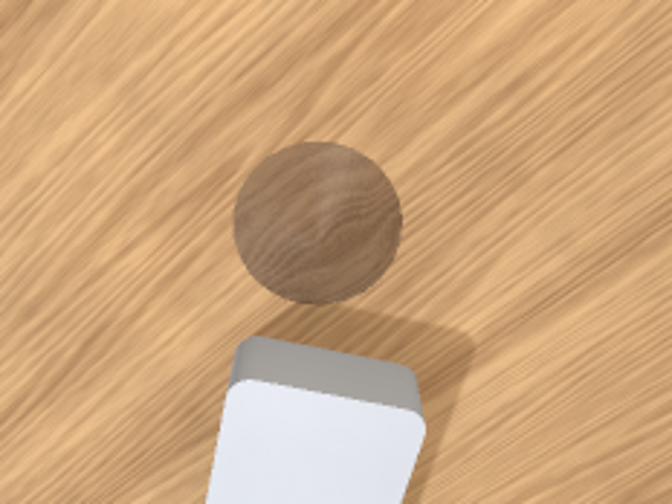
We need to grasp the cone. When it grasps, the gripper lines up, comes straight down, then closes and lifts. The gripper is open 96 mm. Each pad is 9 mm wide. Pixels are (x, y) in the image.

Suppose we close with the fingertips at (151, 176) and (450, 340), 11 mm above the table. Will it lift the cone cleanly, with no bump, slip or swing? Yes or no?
No
